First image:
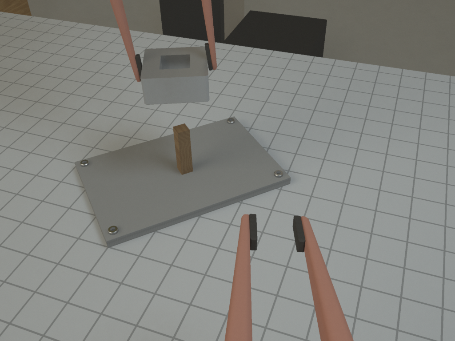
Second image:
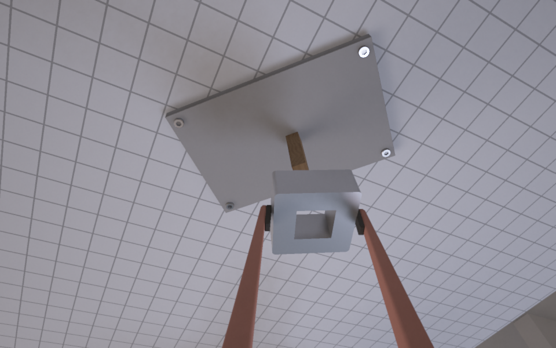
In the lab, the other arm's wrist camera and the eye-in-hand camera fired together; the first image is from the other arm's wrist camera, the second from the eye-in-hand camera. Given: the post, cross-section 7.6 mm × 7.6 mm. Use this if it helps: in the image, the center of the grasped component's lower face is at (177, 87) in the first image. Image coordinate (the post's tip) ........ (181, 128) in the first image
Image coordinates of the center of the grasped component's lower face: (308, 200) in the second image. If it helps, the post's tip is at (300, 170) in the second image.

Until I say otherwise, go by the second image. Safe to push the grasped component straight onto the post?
No. Twist the grasped component 22.5 degrees counterclockwise, as seen from its back end. Then guide it straight on.
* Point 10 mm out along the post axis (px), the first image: (179, 113)
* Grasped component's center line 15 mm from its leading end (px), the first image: (175, 62)
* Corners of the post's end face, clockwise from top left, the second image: (291, 167), (305, 162), (309, 173), (296, 178)
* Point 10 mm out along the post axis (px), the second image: (303, 182)
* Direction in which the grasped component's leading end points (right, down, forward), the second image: [-0.08, -0.59, 0.80]
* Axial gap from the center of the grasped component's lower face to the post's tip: 26.4 mm
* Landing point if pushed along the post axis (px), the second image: (301, 167)
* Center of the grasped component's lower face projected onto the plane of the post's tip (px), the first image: (181, 126)
